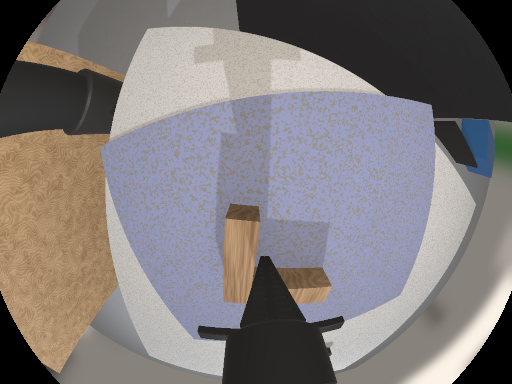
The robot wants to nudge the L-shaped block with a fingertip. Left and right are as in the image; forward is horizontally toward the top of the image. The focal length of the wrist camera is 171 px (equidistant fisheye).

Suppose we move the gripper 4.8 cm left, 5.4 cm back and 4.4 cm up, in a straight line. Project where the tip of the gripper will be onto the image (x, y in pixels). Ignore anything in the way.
(217, 321)

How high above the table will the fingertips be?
5.9 cm

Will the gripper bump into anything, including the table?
Yes.
